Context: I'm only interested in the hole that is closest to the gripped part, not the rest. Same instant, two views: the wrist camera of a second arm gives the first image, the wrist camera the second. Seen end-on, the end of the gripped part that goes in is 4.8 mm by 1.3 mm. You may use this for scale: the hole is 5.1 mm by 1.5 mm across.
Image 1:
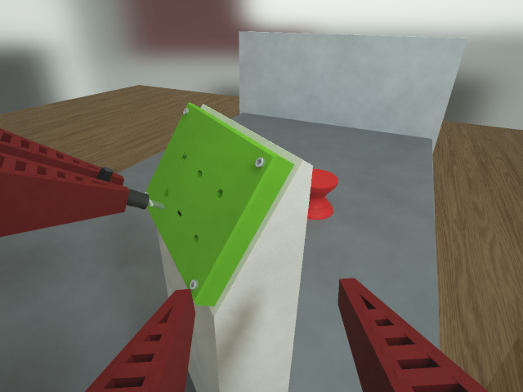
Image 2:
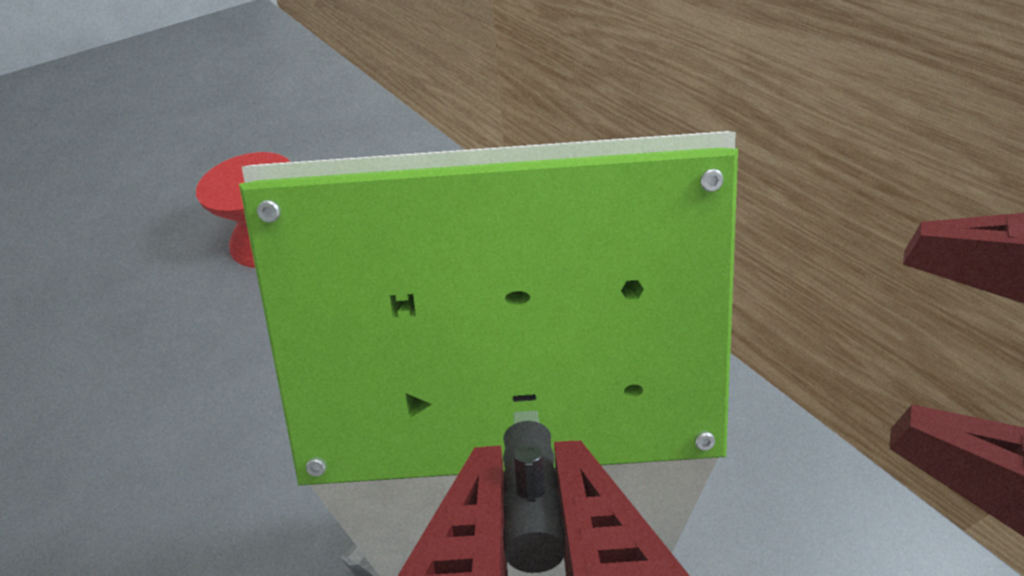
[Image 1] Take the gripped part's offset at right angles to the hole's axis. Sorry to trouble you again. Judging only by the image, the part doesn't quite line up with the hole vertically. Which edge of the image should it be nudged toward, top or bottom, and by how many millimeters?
Bottom, 1.1 mm
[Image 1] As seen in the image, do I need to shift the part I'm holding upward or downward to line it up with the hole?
downward
